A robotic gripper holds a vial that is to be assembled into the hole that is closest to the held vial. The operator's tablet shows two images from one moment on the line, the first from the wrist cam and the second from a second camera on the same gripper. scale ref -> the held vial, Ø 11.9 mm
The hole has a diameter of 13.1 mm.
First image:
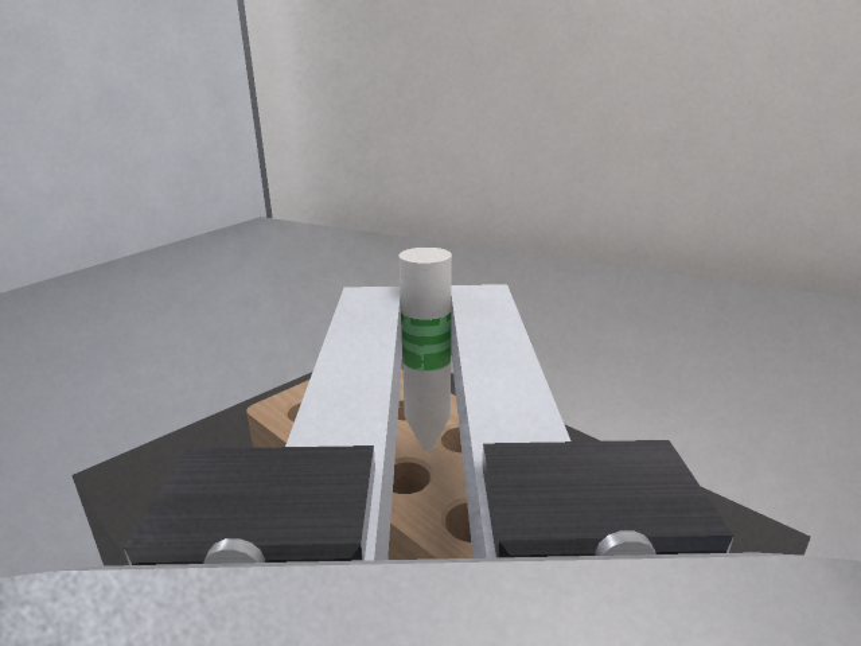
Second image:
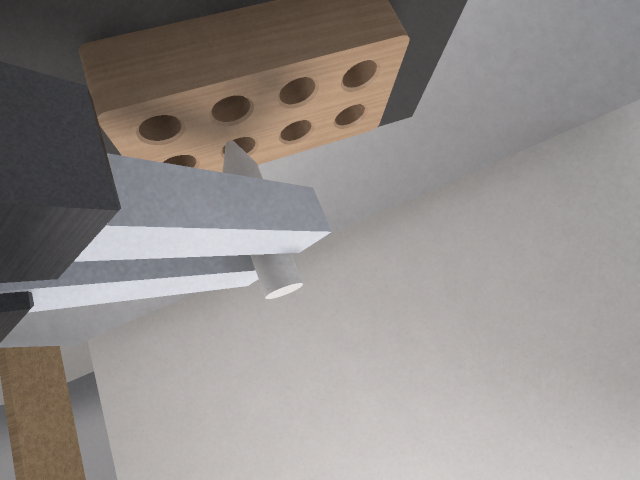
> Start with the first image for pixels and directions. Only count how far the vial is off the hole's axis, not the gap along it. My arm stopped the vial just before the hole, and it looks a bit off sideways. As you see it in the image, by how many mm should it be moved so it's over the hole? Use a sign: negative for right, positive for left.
+6 mm
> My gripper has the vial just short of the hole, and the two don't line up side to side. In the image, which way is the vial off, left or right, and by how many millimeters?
Right, 6 mm
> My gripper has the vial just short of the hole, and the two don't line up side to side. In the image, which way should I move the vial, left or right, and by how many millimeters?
Left, 6 mm
